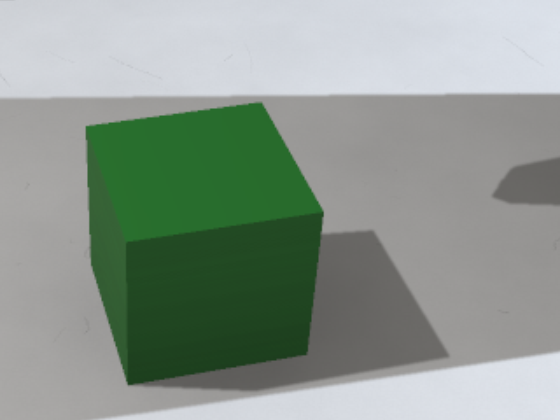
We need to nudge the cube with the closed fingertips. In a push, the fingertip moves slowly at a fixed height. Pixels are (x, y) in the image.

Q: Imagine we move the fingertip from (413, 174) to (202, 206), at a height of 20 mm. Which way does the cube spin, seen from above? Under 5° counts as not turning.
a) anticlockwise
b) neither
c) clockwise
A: a

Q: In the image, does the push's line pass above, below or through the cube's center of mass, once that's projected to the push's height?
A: Above it

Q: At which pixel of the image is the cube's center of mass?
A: (196, 240)

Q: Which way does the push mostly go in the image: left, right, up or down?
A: left
